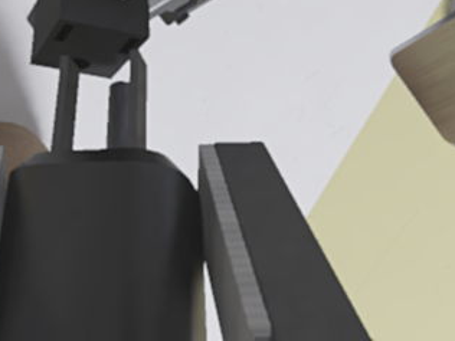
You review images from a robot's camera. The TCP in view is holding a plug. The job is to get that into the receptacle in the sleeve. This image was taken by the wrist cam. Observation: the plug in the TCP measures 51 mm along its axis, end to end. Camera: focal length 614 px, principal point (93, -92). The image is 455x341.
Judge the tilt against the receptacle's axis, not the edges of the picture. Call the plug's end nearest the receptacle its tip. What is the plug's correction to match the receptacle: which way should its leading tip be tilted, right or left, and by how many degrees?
Left, 2 degrees
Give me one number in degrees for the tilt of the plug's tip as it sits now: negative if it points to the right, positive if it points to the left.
-2°
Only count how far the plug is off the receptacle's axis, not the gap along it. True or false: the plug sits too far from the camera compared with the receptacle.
False
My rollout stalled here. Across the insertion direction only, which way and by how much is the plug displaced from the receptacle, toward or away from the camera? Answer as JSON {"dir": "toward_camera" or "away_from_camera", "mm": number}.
{"dir": "toward_camera", "mm": 1.2}
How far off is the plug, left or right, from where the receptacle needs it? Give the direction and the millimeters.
4.8 mm right
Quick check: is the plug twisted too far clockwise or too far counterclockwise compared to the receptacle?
counterclockwise
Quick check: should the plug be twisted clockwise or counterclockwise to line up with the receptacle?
clockwise
